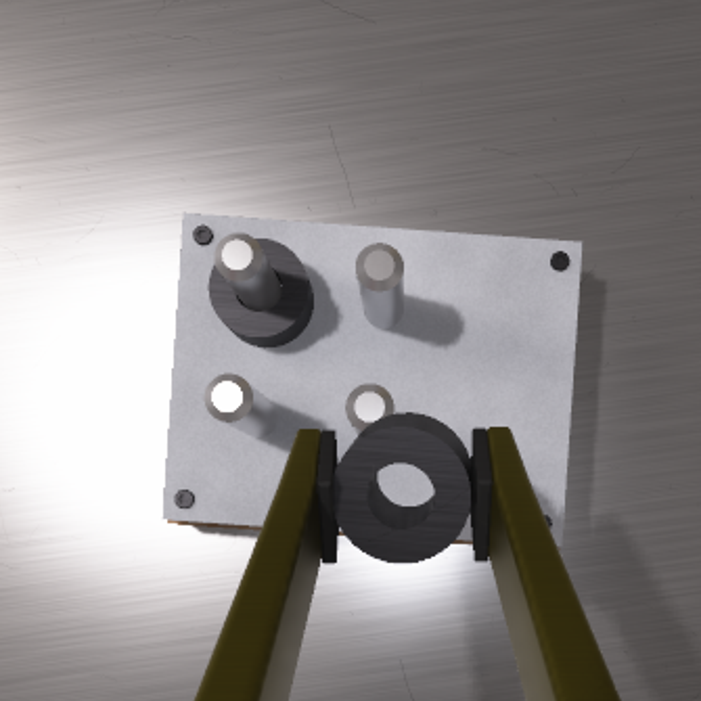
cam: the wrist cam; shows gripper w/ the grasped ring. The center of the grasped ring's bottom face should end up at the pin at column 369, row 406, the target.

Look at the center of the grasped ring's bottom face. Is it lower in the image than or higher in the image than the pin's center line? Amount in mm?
lower, 15 mm
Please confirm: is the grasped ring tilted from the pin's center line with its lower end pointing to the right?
yes
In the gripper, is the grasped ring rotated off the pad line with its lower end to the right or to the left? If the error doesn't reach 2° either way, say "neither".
right
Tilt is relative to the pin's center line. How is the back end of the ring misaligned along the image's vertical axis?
Tilted down
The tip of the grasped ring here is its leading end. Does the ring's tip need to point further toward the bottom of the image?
Yes
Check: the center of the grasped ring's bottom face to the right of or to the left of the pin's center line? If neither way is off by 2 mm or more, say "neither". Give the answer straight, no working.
right
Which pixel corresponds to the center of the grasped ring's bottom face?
(408, 476)
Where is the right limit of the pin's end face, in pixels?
(384, 407)
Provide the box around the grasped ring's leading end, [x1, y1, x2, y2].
[344, 412, 472, 538]
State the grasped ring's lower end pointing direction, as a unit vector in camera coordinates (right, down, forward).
[0.06, -0.23, 0.97]
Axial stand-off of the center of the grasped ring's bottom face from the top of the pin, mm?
Unclear from nearly end-on: about 19 to 42 mm. A side view would settle it.
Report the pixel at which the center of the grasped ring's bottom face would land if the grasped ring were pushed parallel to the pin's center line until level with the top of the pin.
(408, 480)
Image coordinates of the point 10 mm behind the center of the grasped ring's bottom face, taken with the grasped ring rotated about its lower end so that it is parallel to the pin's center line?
(408, 474)
